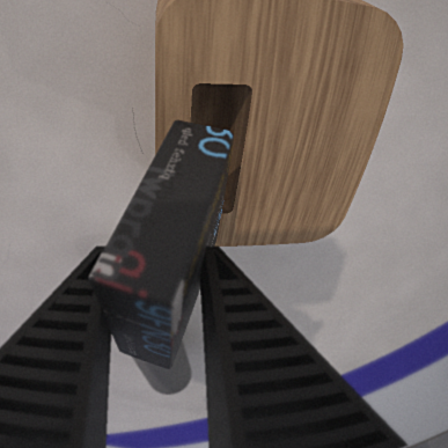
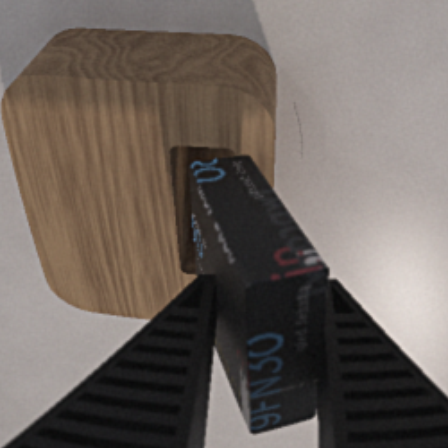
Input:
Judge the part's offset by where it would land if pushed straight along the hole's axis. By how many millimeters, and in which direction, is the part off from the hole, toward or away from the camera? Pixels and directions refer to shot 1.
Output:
1.8 mm away from the camera

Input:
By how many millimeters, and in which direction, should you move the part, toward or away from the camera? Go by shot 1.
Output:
1.8 mm toward the camera

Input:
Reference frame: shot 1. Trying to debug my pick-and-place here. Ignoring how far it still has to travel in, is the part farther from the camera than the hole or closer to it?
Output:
Farther

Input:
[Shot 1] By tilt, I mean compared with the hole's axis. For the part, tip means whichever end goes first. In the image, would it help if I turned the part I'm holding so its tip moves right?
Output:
No

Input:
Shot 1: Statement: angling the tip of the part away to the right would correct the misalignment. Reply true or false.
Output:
false

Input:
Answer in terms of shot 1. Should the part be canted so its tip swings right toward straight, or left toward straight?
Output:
Left

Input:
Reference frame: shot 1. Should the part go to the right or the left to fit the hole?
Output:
It should go to the right.

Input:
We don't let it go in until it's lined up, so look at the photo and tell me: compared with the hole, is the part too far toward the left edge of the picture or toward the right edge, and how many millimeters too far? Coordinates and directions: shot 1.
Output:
Toward the left edge, 5.6 mm

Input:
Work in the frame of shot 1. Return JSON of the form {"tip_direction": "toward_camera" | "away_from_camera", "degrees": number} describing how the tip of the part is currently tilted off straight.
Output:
{"tip_direction": "toward_camera", "degrees": 3}

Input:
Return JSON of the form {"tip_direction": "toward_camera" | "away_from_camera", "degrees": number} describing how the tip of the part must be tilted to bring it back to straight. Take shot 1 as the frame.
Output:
{"tip_direction": "away_from_camera", "degrees": 3}

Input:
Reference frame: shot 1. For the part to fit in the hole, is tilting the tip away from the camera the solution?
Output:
Yes
